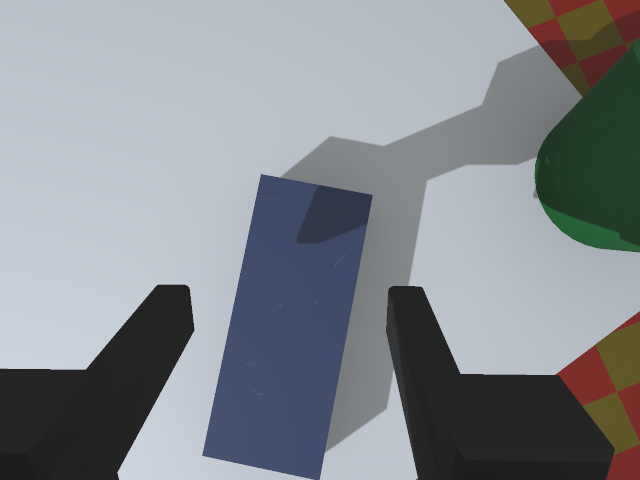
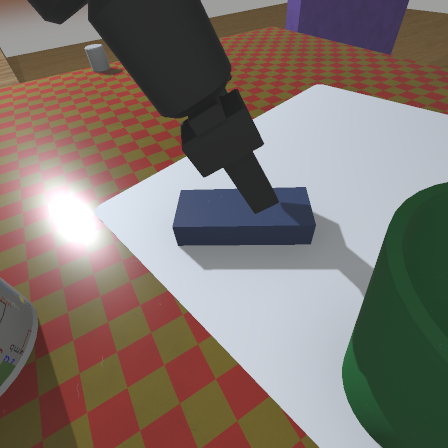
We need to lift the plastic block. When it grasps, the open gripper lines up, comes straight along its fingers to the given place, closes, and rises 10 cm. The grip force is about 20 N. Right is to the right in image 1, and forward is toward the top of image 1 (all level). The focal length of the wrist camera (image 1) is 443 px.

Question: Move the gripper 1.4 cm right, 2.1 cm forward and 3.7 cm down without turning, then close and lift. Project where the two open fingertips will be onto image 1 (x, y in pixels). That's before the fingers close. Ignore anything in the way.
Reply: (270, 239) and (415, 240)

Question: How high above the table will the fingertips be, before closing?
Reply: 1.0 cm

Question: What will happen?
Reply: A finger hits the plastic block on the way in.

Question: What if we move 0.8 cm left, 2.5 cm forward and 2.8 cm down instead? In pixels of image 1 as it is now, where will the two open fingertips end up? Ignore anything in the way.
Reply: (198, 225) and (350, 225)

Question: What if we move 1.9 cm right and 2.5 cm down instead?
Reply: (279, 303) and (438, 305)
